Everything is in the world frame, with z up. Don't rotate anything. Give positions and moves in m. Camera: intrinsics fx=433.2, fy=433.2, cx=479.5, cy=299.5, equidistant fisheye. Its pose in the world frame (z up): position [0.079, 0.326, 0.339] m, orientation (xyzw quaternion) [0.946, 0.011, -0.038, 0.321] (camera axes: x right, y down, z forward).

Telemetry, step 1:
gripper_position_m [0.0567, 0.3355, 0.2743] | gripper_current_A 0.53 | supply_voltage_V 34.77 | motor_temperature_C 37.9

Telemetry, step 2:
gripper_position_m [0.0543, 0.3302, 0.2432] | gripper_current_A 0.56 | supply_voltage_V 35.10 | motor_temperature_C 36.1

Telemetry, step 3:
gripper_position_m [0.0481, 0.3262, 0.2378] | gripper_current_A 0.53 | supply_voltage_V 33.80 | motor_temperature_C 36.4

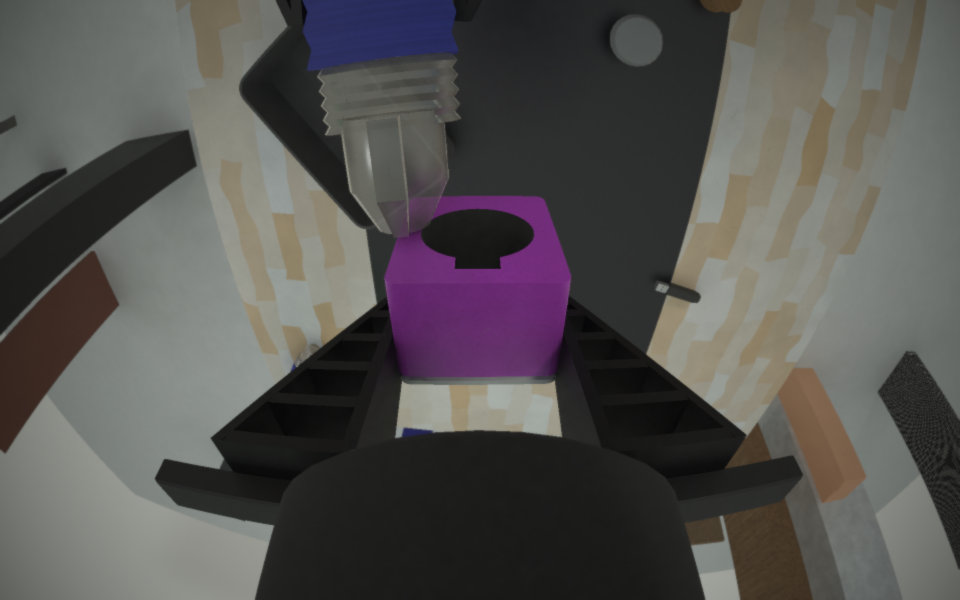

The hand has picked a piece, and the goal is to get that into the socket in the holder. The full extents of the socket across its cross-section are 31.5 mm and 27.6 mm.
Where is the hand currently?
[0.0481, 0.3262, 0.2378]

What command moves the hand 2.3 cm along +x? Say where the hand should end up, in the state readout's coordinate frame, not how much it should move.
[0.0711, 0.3262, 0.2378]

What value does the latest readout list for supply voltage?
33.80 V
